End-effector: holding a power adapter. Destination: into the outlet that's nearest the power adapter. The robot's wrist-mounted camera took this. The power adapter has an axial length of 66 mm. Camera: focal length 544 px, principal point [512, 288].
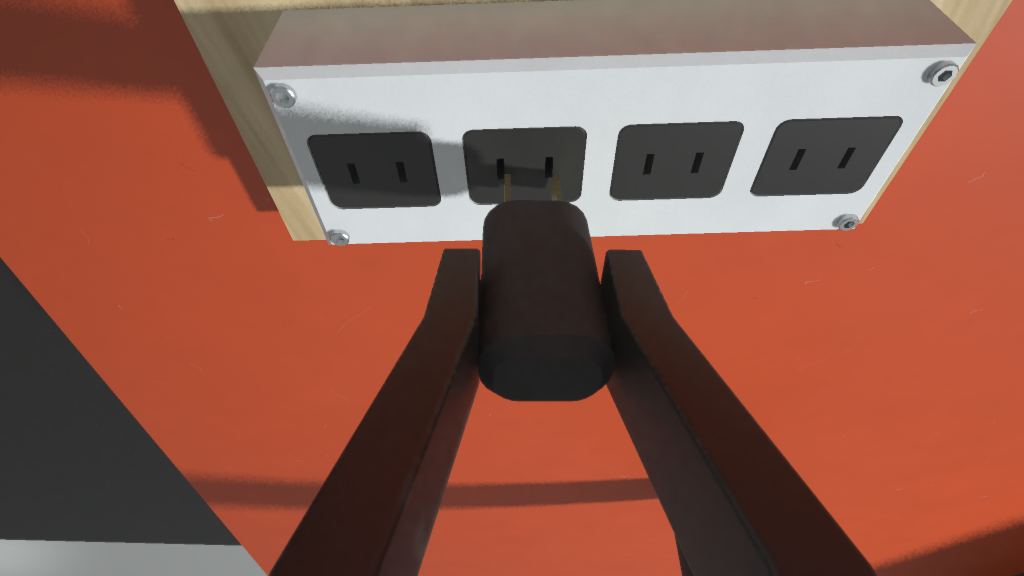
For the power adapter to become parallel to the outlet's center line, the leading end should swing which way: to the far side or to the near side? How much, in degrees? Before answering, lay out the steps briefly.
If it were straight, the power adapter would be seen about 41° from end-on
It's seen about 32° from end-on
Its rear end leans 41 - 32 = 9° to the near side, so its leading end points to the far side
Final answer: near side, 9°
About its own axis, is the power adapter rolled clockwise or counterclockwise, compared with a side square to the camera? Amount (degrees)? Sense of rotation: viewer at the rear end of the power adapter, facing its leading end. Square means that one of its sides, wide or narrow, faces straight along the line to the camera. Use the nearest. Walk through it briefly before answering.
Across its leading end, its midline runs from [504, 183] to [557, 184]
Square to the camera, that would run from [504, 186] to [557, 181]
So it's rolled about 7° clockwise
Final answer: clockwise, 7°
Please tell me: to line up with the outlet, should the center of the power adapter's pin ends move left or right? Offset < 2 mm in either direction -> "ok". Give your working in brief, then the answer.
Leading end at [531, 183], outlet at [524, 168]
Gap along the axis ≈ 1.9 mm
Pushed straight in, it lands at [530, 178]
Its miss has a component of 5.4 px right
Scale that way ≈ 3.77 px/mm
Offset = 5.4 / 3.77 = 1.4 mm
Final answer: ok
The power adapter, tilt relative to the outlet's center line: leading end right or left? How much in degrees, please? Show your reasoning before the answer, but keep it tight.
Leading end at [531, 183]
50 mm back along its center line: [542, 317]
If it were straight, that would be at [540, 342]
The difference has a component of 3.1 px right
At about 4.92 px/mm, that's 3.1 / 4.92 = 0.6 mm
Its rear end leans asin(0.6 / 50) = 1° that way, so its leading end points left
Final answer: left, 1°
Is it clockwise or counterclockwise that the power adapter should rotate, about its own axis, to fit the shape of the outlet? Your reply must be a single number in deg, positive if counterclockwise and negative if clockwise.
+3
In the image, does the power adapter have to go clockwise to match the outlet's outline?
No.
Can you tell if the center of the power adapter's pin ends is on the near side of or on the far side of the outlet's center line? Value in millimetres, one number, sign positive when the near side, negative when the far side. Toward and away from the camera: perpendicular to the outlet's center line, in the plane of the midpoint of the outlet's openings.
-3.7
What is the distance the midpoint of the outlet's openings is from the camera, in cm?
14.7 cm
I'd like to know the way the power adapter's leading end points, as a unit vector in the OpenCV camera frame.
[-0.02, -0.67, 0.74]
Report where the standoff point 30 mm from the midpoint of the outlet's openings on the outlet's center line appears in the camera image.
[528, 253]
